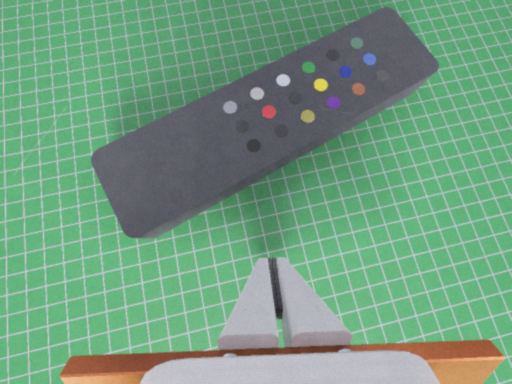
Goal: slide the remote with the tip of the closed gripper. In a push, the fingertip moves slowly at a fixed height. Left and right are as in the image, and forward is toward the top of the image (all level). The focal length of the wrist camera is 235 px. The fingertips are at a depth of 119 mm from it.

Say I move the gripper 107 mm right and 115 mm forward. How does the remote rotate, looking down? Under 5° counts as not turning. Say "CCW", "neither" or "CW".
neither

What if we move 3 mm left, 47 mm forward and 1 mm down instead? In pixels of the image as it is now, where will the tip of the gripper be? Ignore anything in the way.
(265, 173)
